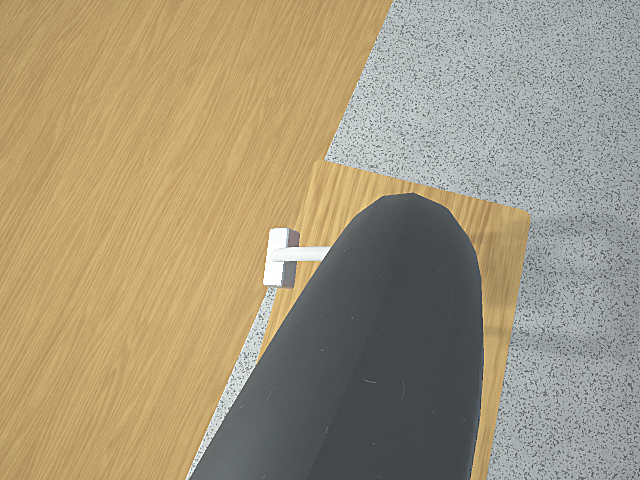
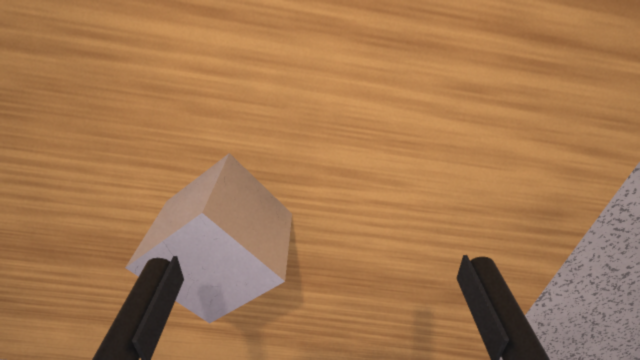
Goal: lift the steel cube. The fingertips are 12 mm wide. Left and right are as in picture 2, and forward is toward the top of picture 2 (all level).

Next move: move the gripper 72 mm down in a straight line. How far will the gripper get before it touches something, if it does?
About 30 mm
